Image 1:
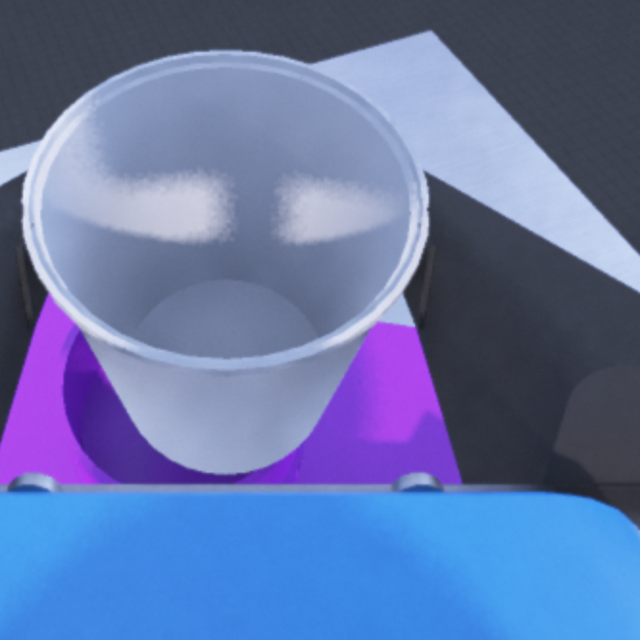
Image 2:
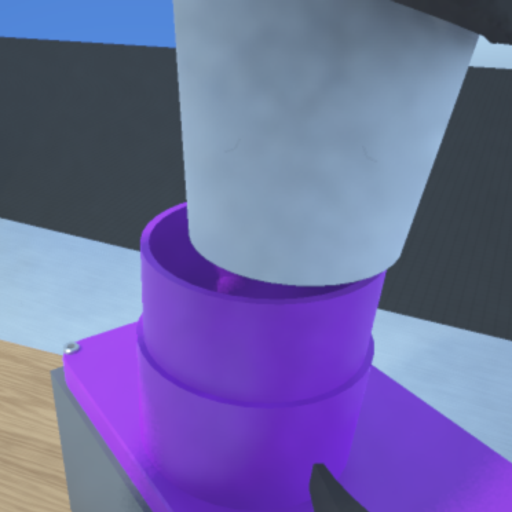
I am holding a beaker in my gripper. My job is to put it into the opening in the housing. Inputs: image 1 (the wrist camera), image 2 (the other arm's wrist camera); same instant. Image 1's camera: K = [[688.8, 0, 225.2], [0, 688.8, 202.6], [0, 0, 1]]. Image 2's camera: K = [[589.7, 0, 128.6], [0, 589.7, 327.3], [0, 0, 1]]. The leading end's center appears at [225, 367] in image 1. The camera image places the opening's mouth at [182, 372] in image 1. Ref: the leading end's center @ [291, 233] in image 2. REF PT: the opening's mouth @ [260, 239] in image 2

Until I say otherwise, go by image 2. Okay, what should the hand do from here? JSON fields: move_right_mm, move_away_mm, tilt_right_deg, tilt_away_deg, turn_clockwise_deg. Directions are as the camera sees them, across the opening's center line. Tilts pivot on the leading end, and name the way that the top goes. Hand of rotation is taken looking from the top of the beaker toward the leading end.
{"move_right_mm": -7.6, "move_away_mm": 7.9, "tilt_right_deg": 0, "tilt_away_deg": 0, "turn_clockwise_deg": 0}
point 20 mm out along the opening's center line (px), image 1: [177, 335]
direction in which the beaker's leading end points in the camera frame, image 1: [0.00, 0.61, 0.79]
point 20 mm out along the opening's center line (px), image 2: [267, 165]
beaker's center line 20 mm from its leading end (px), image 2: [302, 152]
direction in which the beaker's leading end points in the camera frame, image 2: [0.04, 0.82, 0.57]
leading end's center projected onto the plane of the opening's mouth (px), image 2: [289, 255]
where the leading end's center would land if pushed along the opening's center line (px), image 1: [225, 377]
